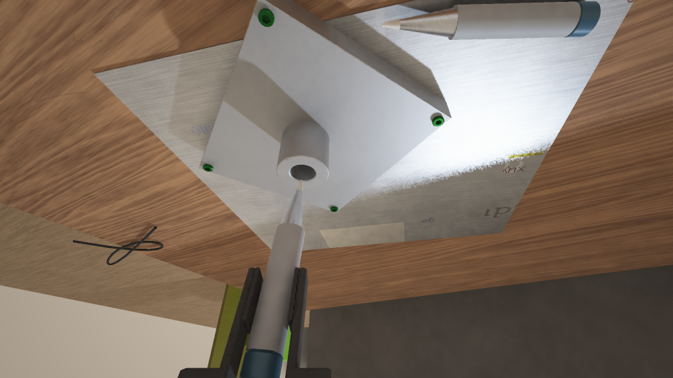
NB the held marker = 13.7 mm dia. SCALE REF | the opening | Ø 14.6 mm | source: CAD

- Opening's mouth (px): [302, 173]
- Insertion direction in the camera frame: [0.00, -0.82, 0.58]
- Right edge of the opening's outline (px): [315, 174]
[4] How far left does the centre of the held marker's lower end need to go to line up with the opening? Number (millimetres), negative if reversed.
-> -0.3
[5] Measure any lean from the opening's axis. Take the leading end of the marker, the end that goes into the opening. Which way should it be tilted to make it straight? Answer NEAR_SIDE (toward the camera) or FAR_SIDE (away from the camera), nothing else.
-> NEAR_SIDE
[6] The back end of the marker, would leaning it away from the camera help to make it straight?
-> Yes
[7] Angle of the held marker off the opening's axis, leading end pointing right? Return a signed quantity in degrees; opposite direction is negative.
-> 5
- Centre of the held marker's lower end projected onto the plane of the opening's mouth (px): [302, 171]
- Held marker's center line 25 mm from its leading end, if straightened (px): [297, 220]
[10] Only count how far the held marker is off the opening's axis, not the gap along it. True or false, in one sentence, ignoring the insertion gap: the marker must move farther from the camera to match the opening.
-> True, it must move farther from the camera.
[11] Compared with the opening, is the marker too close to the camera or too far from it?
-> Too close
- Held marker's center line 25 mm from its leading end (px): [293, 218]
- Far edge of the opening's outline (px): [301, 181]
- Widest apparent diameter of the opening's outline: 26 px
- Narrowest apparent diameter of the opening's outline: 16 px
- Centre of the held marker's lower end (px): [301, 180]
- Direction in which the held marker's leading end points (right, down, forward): [0.08, -0.77, 0.63]
